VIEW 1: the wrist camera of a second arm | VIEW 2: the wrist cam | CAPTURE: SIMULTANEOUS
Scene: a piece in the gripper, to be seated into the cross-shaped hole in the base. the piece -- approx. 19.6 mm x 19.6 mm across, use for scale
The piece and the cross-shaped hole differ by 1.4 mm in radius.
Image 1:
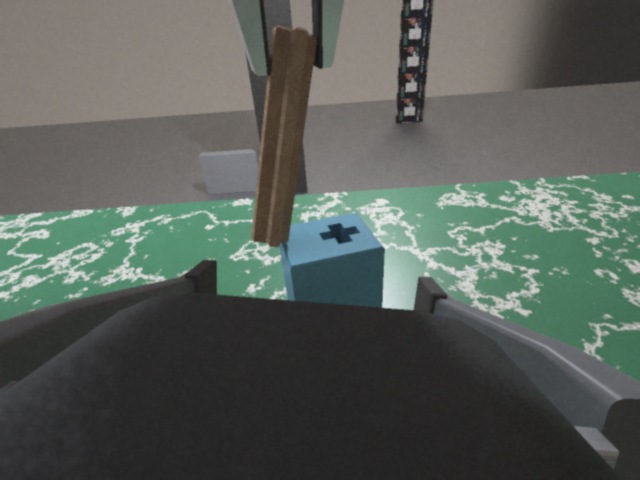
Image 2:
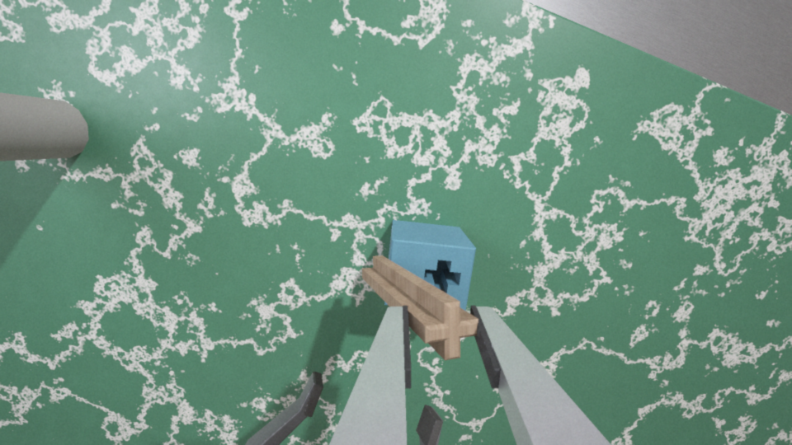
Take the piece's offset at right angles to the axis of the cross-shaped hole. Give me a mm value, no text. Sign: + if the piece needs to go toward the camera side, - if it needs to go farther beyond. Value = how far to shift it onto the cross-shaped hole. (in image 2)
-9.6

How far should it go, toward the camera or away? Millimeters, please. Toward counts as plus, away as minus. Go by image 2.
-9.6 mm

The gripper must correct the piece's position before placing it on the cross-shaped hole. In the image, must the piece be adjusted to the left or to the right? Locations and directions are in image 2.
To the right

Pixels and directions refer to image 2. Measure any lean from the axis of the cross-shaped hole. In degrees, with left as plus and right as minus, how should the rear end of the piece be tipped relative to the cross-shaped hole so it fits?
+18°

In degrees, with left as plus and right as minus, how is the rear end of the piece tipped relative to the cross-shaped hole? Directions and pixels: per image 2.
-18°

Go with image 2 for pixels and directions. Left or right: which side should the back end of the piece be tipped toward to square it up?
Left

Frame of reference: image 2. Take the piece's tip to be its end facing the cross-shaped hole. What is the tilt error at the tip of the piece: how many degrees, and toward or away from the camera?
6° away from the camera

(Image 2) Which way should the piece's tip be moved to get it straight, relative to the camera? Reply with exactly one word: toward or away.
toward

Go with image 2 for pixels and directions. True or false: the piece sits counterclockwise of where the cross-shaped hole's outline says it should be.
True.

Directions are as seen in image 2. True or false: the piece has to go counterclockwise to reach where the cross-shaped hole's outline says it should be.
False.
